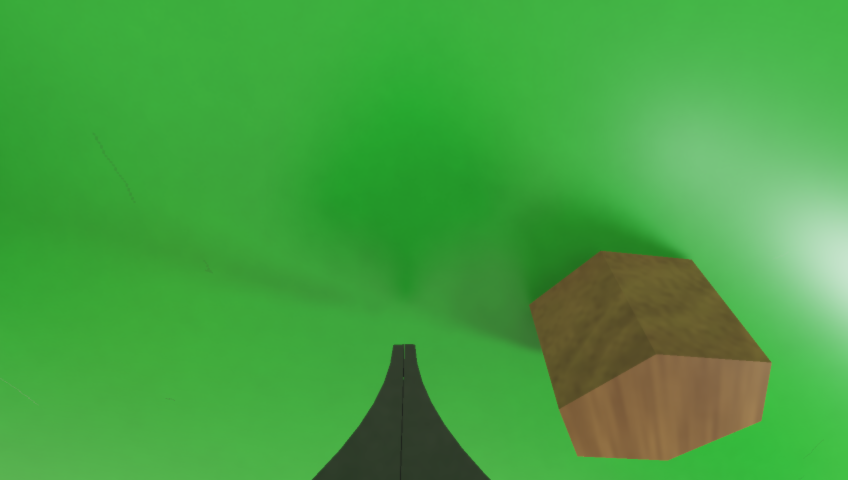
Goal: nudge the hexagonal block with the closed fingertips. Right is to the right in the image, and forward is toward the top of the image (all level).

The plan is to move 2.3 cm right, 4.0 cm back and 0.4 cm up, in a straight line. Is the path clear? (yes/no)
yes

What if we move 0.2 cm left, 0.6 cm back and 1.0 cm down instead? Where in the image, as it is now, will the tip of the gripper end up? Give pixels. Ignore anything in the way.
(400, 334)

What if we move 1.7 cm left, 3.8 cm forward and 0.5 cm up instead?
(316, 255)
